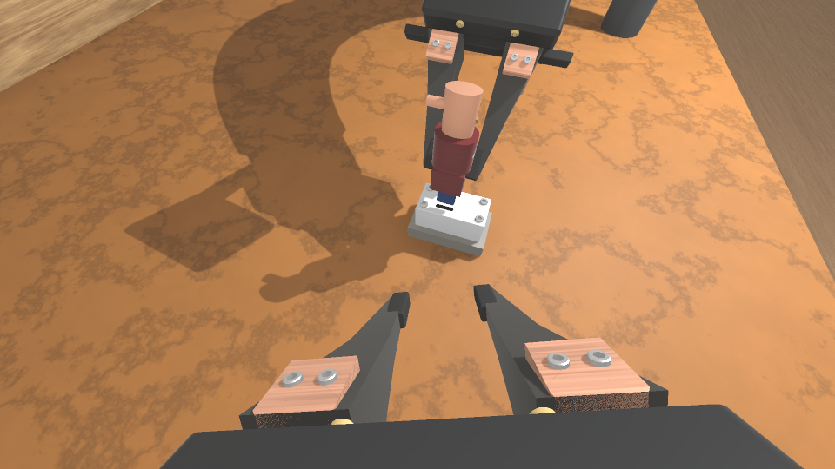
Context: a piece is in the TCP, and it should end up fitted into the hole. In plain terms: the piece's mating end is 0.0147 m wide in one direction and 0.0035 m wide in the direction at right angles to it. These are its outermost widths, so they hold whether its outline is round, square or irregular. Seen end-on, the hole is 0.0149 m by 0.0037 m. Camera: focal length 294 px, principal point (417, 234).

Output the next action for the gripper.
It's lined up and straight, so push it straight in.
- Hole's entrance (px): (444, 207)
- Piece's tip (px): (445, 201)
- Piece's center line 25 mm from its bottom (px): (449, 180)
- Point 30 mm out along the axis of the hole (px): (448, 182)
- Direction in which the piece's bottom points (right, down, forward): [-0.02, 0.53, 0.85]
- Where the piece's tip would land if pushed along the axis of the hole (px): (444, 207)
